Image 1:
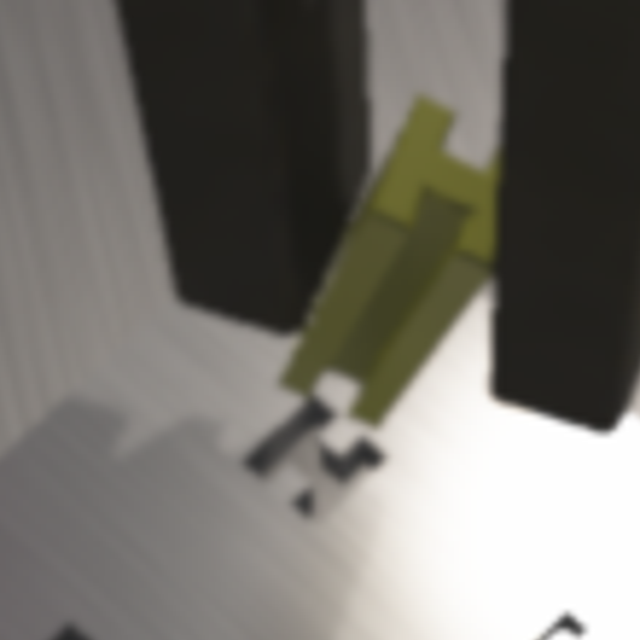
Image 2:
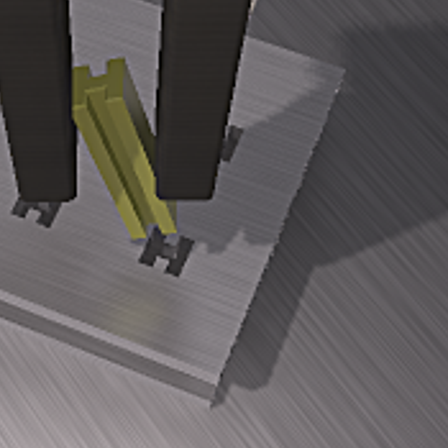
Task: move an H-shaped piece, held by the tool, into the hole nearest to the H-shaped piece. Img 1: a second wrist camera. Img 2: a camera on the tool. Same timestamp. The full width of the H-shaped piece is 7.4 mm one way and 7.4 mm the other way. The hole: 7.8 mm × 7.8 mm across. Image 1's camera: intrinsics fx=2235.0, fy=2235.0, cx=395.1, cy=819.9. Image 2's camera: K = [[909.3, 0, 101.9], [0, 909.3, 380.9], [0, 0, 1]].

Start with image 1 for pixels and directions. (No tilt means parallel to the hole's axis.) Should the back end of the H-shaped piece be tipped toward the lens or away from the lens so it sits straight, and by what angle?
Away from the lens, 13.5°
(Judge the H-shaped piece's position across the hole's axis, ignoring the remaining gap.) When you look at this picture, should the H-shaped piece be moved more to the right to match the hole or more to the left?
left
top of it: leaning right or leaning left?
right
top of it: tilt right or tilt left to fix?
left
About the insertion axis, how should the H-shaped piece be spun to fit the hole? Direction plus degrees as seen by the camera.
CW 23.1°
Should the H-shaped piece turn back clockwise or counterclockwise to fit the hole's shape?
clockwise
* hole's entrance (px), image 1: [314, 459]
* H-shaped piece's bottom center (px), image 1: [346, 360]
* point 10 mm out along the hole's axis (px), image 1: [307, 391]
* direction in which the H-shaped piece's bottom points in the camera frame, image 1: [-0.21, 0.10, 0.97]
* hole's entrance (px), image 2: [166, 251]
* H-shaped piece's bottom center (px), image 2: [155, 218]
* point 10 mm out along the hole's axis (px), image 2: [169, 224]
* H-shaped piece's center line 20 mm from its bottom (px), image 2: [120, 139]
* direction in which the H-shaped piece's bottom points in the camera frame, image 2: [0.30, 0.41, 0.86]
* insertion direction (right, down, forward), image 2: [0.02, 0.31, 0.95]
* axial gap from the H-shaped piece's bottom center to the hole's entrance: 14.1 mm
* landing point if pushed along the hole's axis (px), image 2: [151, 256]
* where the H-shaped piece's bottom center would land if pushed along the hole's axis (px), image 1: [353, 459]
